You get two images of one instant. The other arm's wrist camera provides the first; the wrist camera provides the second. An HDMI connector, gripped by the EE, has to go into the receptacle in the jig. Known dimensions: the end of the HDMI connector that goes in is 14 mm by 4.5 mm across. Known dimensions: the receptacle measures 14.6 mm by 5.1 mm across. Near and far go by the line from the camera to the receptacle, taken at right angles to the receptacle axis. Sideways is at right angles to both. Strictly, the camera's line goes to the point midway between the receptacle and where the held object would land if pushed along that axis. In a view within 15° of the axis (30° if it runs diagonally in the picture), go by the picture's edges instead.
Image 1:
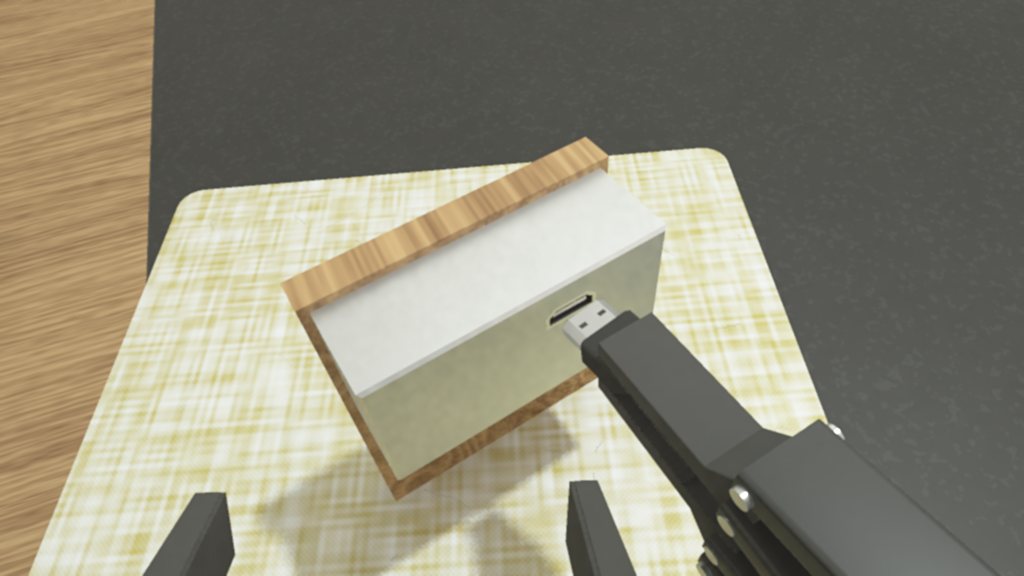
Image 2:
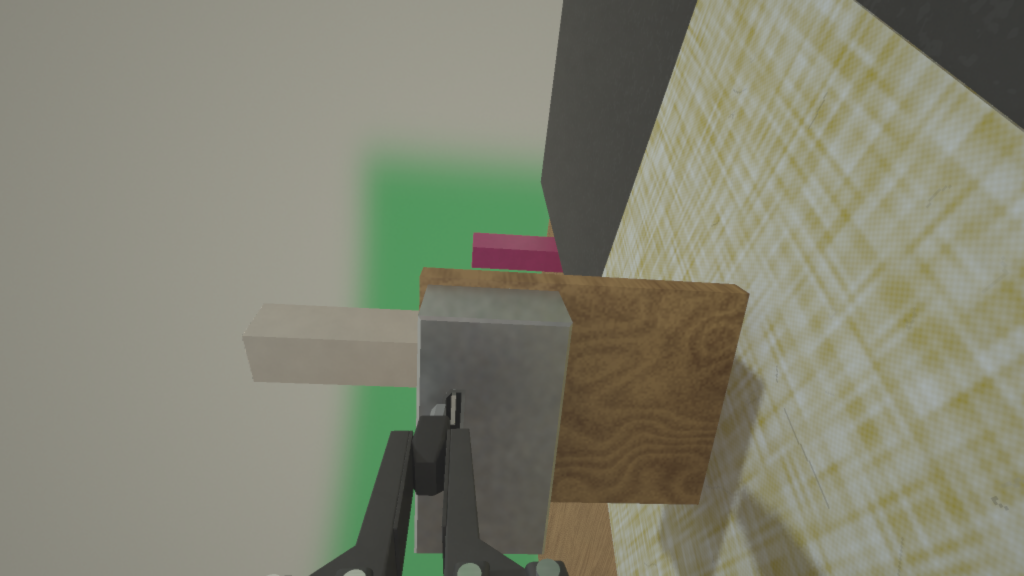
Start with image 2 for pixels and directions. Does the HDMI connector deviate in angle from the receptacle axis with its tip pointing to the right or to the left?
right
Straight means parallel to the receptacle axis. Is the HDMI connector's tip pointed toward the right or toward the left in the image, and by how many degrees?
Toward the right, 3.0°
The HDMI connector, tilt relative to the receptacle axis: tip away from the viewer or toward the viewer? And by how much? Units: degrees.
3.2° away
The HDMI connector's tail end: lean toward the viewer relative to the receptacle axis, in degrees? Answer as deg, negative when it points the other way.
3.2
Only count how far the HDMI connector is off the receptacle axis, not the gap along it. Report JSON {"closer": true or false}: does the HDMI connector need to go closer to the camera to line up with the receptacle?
{"closer": true}
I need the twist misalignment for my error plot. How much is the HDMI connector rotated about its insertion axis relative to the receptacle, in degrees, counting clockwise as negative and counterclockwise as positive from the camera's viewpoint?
3.0°
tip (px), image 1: (582, 314)
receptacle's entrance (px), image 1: (571, 308)
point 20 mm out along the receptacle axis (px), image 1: (616, 357)
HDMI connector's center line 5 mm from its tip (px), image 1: (594, 325)
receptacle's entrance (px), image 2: (453, 411)
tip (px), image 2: (439, 423)
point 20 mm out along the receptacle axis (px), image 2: (449, 450)
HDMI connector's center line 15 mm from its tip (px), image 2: (432, 451)
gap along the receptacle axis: 6.0 mm
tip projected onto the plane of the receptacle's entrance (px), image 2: (440, 412)
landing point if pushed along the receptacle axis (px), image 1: (569, 300)
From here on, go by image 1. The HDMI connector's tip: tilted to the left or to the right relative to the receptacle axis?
left
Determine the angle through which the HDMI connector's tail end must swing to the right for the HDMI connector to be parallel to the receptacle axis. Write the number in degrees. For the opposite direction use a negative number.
-4.2
